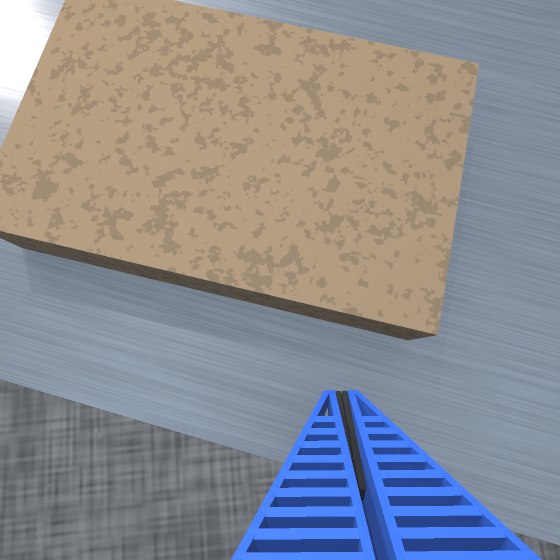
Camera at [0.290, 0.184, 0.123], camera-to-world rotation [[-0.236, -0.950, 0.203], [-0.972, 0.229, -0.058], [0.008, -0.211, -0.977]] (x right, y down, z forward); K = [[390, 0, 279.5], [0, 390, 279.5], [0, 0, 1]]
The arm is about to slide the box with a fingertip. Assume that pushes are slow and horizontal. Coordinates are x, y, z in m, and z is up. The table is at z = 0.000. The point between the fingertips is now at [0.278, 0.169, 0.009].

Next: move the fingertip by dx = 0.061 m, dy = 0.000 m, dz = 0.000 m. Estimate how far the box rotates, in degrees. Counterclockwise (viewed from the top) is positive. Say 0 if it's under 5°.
15

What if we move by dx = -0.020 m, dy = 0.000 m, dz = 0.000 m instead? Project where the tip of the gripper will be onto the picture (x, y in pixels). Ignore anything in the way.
[359, 470]

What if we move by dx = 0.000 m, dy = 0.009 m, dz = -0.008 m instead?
[308, 401]
